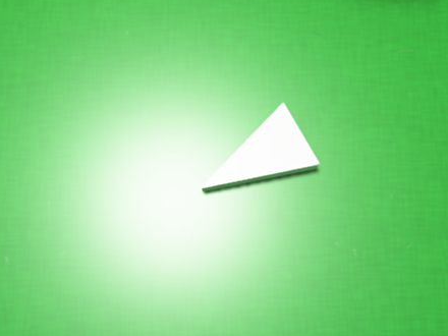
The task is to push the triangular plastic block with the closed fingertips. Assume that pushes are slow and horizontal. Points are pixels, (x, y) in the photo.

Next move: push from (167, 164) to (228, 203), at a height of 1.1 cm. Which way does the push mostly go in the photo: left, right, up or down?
right

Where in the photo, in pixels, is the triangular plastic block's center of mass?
(267, 153)

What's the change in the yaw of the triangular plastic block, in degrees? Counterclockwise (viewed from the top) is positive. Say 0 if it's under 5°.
23
